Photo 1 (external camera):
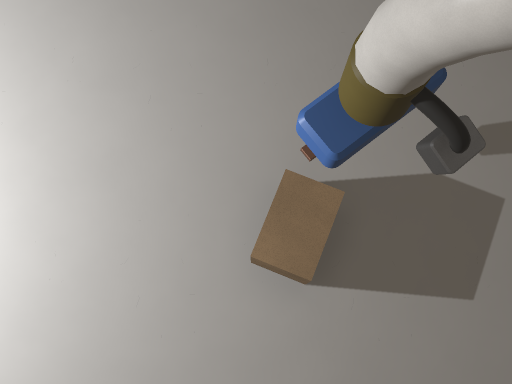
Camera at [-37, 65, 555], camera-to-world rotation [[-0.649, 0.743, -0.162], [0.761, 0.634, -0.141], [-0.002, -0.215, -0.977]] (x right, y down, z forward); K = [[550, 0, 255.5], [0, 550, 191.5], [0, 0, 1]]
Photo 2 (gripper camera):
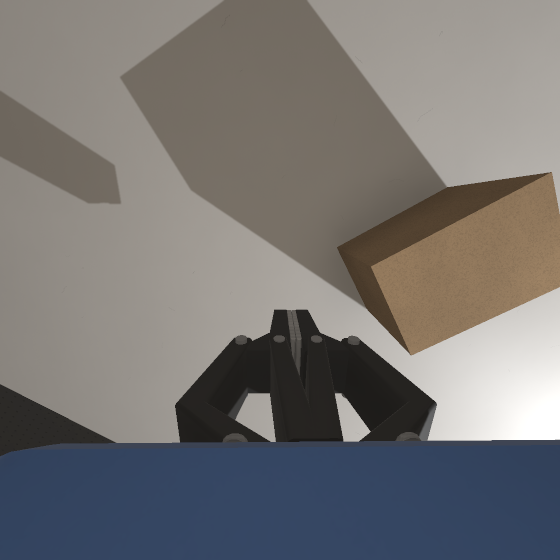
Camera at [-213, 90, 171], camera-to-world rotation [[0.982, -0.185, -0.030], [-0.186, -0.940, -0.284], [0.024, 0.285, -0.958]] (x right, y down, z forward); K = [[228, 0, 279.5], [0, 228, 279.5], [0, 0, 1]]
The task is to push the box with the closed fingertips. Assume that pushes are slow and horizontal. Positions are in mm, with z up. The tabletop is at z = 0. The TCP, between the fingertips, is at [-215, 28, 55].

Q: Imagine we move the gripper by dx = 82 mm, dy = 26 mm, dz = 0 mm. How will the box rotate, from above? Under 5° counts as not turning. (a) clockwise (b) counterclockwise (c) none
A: a

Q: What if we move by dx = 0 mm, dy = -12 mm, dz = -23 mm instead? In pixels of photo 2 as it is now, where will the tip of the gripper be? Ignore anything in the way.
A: [291, 325]

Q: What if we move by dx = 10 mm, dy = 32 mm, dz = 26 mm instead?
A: [306, 282]

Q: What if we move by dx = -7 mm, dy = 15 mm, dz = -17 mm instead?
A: [272, 293]

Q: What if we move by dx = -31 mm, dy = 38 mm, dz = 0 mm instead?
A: [219, 271]

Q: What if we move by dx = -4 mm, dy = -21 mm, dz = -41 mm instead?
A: [286, 325]

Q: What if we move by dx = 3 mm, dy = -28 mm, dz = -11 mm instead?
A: [301, 355]

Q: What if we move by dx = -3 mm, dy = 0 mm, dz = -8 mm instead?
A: [284, 320]

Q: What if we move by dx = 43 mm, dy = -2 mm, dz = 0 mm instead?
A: [366, 316]
